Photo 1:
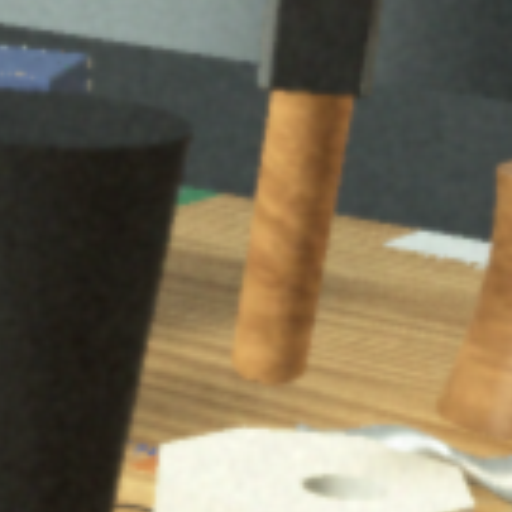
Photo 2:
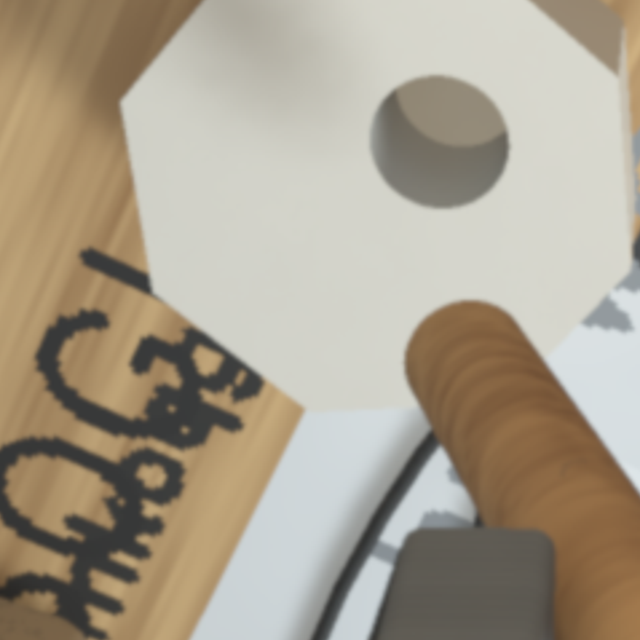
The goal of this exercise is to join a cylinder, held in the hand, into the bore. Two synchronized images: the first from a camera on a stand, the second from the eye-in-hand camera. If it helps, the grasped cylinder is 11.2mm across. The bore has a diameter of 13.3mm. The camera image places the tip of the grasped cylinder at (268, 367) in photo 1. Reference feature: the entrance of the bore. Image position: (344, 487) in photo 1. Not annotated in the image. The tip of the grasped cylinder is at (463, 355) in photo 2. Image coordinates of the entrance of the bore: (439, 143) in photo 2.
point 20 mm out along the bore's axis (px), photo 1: (361, 361)
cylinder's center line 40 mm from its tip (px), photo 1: (307, 129)
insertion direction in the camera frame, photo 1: [-0.05, 0.93, 0.37]
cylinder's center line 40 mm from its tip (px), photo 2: (590, 555)
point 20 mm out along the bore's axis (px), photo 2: (414, 215)
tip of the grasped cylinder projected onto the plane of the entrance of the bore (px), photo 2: (482, 277)
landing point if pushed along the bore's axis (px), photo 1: (253, 486)
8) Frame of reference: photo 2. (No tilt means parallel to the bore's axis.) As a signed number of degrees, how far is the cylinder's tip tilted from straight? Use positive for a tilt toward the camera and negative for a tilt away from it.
-7°
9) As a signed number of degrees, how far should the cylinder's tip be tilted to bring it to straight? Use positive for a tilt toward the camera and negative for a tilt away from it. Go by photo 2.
+7°
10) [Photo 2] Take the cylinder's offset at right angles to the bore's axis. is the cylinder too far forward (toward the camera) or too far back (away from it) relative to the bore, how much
too far back, 12.1 mm
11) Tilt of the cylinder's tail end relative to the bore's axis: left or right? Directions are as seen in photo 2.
right
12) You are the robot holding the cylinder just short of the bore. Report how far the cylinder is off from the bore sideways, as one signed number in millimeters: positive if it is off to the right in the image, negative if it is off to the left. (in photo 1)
-13.6 mm
